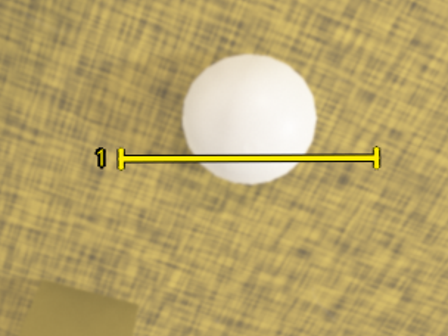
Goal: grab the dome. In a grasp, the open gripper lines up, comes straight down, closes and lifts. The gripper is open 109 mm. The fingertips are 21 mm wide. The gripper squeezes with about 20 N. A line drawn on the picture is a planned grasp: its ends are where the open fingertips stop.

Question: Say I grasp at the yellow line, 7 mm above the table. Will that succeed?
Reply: Yes.
